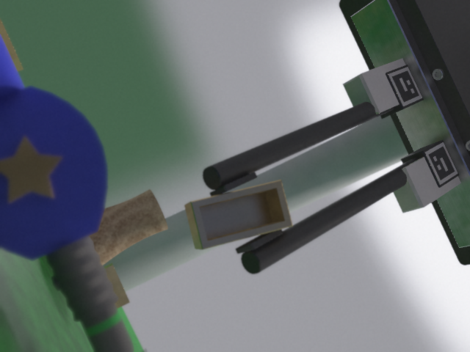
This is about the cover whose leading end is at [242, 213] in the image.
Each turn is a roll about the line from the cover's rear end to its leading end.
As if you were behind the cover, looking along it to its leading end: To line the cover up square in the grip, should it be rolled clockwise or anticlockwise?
clockwise
